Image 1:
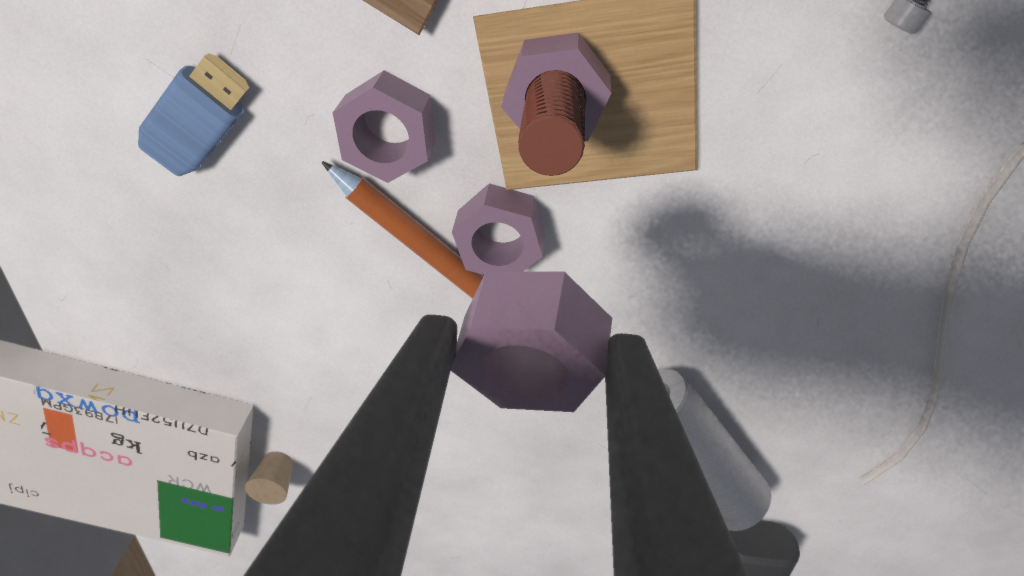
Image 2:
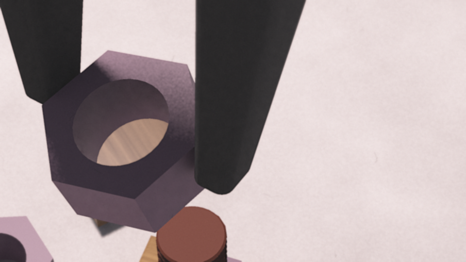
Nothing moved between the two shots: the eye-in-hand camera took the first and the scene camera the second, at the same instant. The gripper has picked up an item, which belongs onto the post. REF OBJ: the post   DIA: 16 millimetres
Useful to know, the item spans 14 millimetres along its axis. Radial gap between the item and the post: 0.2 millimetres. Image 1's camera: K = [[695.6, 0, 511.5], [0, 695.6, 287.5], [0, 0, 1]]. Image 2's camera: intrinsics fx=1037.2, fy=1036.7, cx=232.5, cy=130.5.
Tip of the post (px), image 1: (550, 147)
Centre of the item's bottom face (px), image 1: (536, 315)
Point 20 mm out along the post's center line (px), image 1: (546, 189)
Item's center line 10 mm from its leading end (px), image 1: (528, 356)
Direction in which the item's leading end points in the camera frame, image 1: [0.18, -0.75, 0.64]
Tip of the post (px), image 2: (191, 234)
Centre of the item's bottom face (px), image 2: (141, 159)
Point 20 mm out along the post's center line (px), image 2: (187, 182)
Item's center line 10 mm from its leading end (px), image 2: (126, 131)
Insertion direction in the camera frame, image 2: [0.00, 0.60, 0.80]
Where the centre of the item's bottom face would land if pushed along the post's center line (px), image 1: (547, 199)
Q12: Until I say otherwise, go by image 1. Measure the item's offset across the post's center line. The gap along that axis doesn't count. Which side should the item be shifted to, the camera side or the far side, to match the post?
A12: The camera side, 14 mm.
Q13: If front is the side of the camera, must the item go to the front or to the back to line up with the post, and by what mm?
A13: To the front, 14 mm.
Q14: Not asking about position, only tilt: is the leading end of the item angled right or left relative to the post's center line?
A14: Right
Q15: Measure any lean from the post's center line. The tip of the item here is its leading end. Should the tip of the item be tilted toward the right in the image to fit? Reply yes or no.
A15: no
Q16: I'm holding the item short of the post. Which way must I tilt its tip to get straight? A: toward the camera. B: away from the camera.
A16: B
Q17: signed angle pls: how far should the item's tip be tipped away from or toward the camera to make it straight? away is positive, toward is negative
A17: +12.0°
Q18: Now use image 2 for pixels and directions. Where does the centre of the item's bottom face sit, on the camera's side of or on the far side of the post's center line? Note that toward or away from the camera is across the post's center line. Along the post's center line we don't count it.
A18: Camera's side
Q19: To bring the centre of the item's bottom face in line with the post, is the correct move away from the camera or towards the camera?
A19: Away
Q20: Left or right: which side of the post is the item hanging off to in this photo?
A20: left
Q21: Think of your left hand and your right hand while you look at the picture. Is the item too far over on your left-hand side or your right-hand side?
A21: It's too far over on the left-hand side.
